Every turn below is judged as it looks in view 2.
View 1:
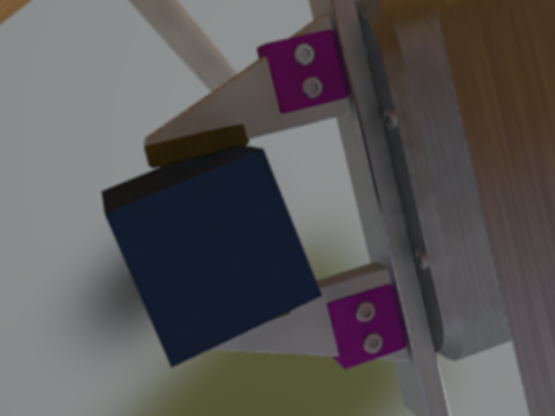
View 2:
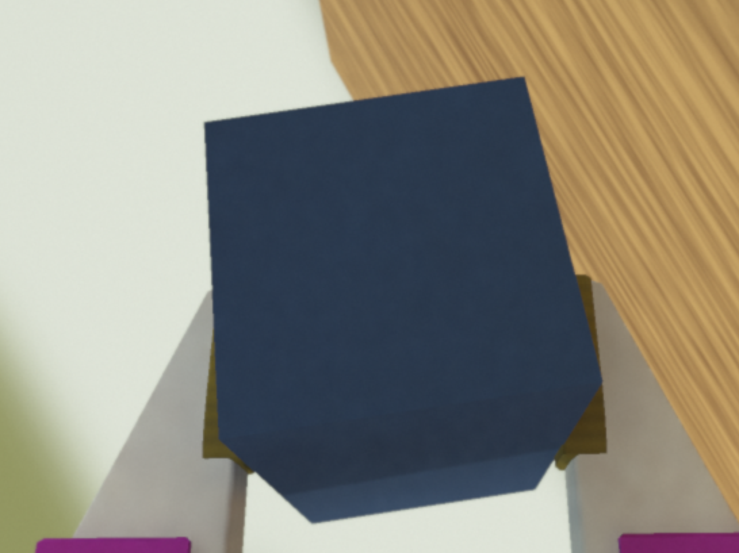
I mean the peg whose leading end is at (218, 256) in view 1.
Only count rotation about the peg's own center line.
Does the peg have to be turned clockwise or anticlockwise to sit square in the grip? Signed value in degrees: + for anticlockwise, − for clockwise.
-8
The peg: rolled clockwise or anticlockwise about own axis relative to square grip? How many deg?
anticlockwise, 8°
